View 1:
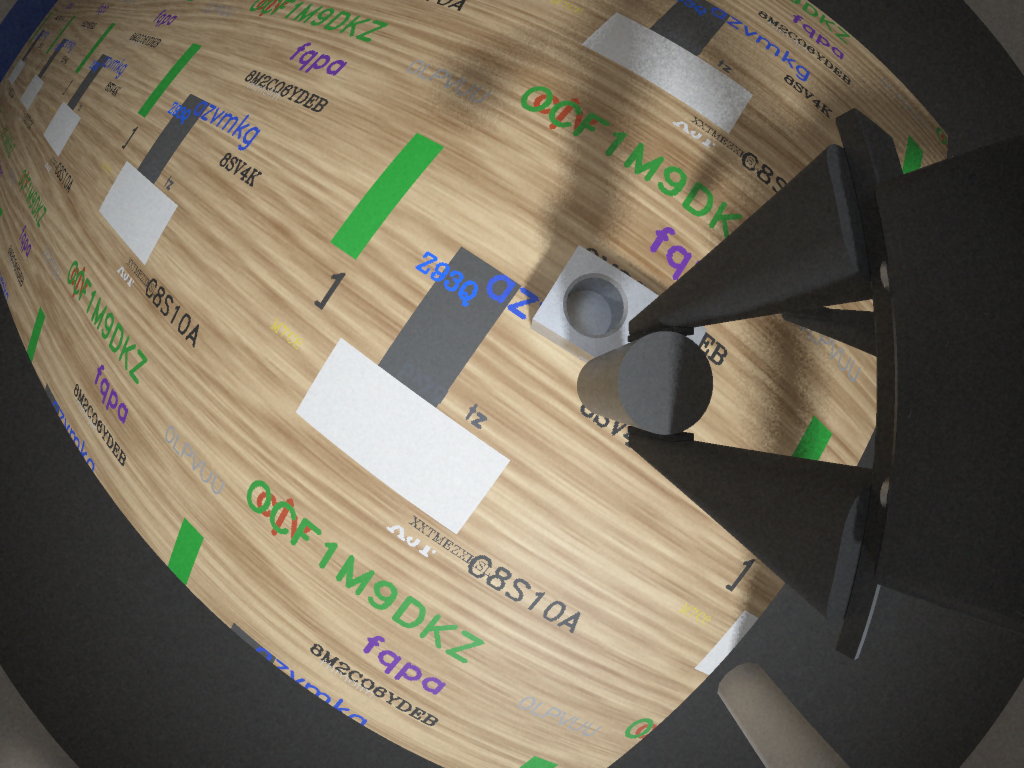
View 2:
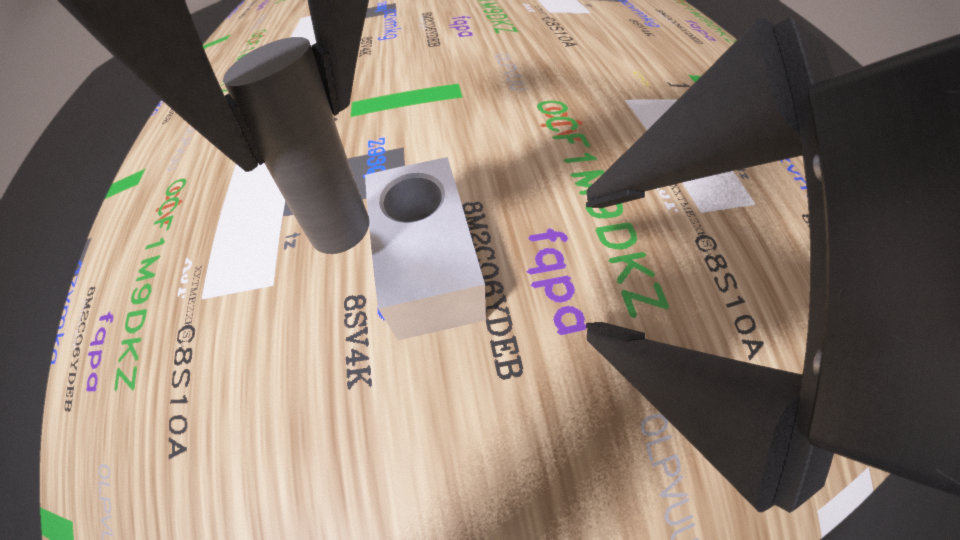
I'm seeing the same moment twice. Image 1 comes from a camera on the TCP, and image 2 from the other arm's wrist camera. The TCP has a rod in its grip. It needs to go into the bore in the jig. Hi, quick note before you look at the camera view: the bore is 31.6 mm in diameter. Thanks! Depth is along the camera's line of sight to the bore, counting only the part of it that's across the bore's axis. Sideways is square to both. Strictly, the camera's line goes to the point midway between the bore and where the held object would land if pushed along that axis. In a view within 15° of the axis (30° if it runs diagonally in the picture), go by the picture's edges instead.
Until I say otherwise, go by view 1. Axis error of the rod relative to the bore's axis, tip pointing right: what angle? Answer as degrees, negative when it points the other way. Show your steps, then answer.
Tip at (607, 385)
50 mm back along its center line: (634, 384)
If it were straight, that would be at (634, 386)
The difference has a component of 0.0 px left
At about 2.56 px/mm, that's 0.0 / 2.56 = 0.0 mm
Its top leans asin(0.0 / 50) = 0° that way
So: 0
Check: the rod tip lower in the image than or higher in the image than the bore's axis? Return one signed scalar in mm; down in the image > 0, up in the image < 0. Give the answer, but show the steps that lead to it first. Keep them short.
Tip at (607, 385), bore at (596, 305)
Gap along the axis ≈ 16.8 mm
Pushed straight in, it lands at (600, 385)
Its miss has a component of 80.7 px down in the image
Scale that way ≈ 1.89 px/mm
Offset = 80.7 / 1.89 = 42.7 mm
So: 42.7
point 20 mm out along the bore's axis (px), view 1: (603, 297)
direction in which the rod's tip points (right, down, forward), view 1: [0.02, 0.01, 1.00]
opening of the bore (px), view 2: (411, 196)
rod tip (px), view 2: (338, 227)
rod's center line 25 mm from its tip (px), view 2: (320, 190)
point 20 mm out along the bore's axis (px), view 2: (405, 169)
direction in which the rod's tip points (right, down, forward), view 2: [0.01, 0.53, 0.85]
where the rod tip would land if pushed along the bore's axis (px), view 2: (349, 247)
